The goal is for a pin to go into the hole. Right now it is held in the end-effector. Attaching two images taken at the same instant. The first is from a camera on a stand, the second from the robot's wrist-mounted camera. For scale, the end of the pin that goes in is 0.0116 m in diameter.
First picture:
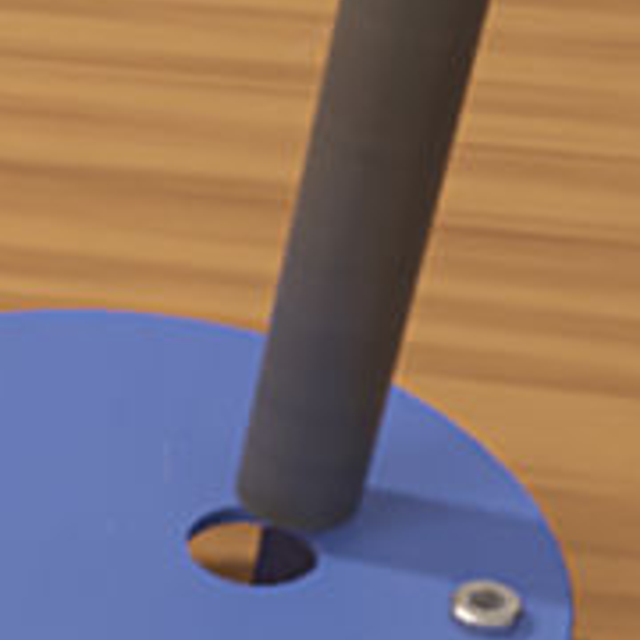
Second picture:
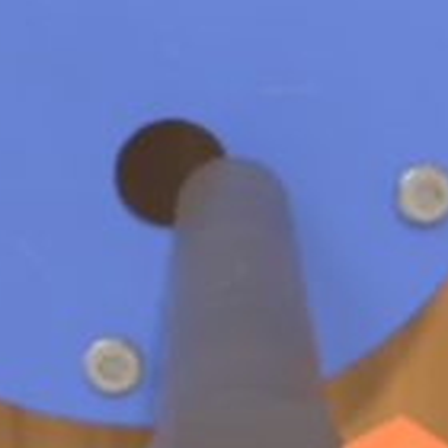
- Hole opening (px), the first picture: (253, 545)
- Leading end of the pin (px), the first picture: (297, 493)
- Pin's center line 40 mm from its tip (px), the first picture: (390, 101)
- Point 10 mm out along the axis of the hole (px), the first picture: (269, 455)
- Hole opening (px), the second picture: (172, 176)
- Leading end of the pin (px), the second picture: (233, 211)
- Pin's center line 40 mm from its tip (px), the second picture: (241, 375)
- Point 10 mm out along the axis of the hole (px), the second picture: (170, 200)
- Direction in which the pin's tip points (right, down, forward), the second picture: [-0.01, -0.20, 0.98]
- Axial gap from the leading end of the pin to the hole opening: 1.9 mm
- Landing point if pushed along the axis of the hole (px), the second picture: (233, 206)
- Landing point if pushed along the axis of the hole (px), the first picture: (294, 509)

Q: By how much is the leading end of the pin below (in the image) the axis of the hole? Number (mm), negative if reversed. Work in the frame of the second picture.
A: 3.3

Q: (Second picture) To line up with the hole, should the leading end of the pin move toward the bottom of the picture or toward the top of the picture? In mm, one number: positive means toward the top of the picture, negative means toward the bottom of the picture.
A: 3.3

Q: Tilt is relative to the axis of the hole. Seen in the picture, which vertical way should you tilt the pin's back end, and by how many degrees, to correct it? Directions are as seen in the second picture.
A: Up, 2°

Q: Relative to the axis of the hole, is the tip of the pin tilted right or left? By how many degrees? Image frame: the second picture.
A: Right, 1 degree

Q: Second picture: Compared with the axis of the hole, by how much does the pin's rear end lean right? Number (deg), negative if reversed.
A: -1

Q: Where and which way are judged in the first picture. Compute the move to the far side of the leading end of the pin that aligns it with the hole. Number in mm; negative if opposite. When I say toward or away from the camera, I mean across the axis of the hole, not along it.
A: -6.3
